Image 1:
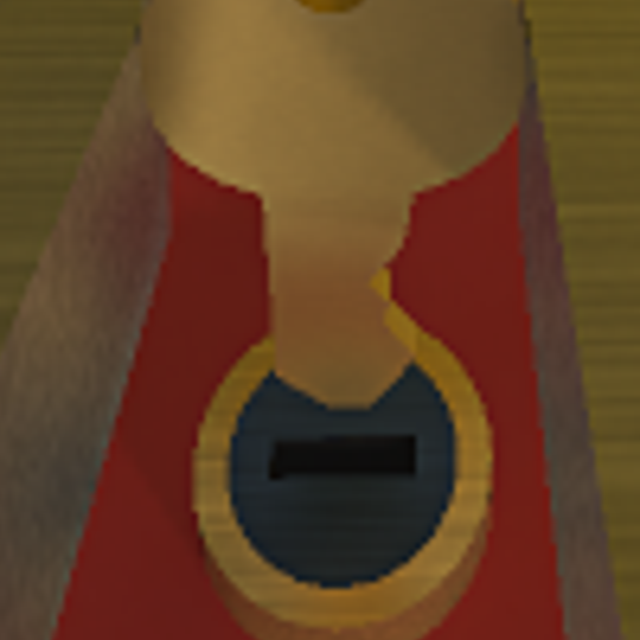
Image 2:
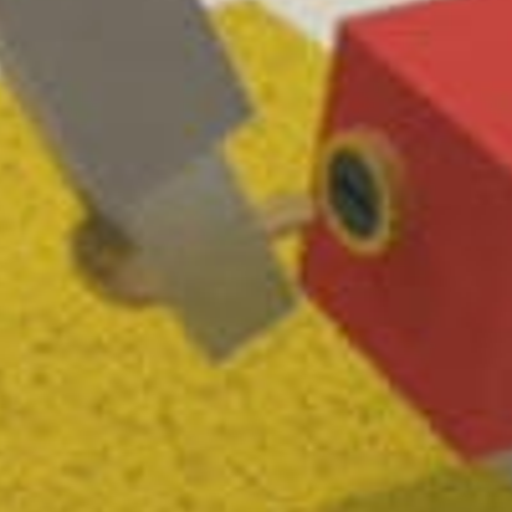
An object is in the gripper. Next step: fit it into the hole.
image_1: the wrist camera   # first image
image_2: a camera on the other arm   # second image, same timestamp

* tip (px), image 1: (350, 390)
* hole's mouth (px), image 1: (343, 456)
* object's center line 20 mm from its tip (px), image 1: (340, 169)
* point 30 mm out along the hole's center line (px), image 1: (324, 151)
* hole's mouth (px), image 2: (353, 194)
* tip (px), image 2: (312, 202)
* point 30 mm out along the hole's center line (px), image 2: (182, 239)
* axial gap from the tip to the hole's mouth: 7 mm
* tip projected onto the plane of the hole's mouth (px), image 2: (350, 192)
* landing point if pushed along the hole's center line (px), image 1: (354, 453)
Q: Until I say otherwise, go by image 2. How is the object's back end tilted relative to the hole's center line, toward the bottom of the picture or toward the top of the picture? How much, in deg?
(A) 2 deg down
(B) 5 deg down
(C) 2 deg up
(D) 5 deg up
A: A
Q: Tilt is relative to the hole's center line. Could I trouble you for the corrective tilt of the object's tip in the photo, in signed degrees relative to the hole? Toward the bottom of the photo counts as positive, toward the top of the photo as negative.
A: +2°
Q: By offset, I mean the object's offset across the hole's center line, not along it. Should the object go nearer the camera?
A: Yes
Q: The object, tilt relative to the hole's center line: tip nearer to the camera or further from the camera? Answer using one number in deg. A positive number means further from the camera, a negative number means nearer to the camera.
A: -2
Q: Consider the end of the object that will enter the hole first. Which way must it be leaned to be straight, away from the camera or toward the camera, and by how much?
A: Away from the camera, 2°
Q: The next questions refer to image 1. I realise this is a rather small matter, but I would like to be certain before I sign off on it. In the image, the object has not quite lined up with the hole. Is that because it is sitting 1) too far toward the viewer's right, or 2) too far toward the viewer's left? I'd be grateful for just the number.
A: 1
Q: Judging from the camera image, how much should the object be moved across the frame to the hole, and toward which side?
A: 1 mm toward the left
